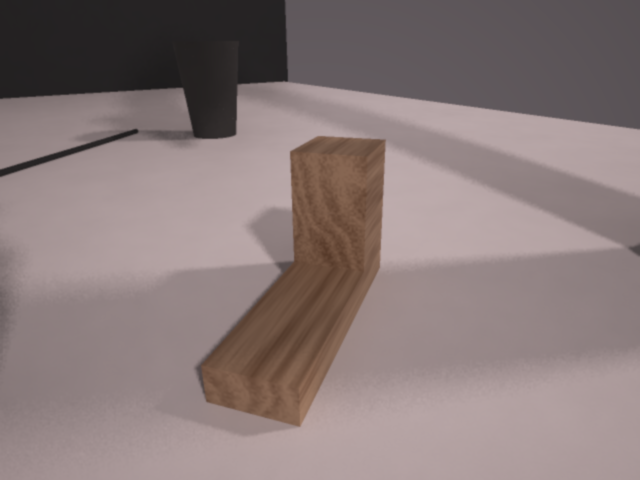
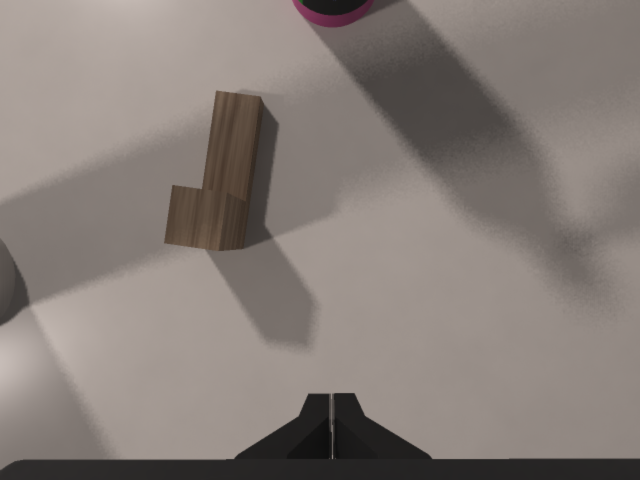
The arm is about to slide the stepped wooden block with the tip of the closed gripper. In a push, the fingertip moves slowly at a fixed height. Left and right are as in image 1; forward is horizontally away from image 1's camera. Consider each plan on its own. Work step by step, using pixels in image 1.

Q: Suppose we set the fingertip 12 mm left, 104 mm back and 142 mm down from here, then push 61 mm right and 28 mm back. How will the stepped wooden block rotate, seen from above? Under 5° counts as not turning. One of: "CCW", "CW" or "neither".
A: Center of mass: (327, 248)
Path: (168, 285) to (311, 321)
Looking along the push, its line passes 31 mm right of the center of mass.
Pushing on the right turns it counterclockwise.
Answer: CCW

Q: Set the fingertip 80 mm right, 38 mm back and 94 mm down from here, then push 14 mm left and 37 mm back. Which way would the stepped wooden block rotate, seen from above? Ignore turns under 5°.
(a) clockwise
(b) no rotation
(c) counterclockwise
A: Center of mass: (327, 248)
Path: (371, 139) to (348, 156)
The line of the push goes through the center of mass.
That leaves almost no lever to turn it.
Answer: b

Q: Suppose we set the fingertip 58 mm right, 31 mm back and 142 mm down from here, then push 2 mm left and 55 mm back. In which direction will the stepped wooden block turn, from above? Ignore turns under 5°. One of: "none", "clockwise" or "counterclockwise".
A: Center of mass: (327, 248)
Path: (329, 222) to (327, 265)
The line of the push goes through the center of mass.
That leaves almost no lever to turn it.
Answer: none

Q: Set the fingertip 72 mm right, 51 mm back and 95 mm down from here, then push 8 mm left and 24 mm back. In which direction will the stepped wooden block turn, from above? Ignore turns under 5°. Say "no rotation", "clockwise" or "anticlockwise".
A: Center of mass: (327, 248)
Path: (359, 146) to (345, 157)
Looking along the push, its line passes 1 mm right of the center of mass.
That leaves almost no lever to turn it.
Answer: no rotation
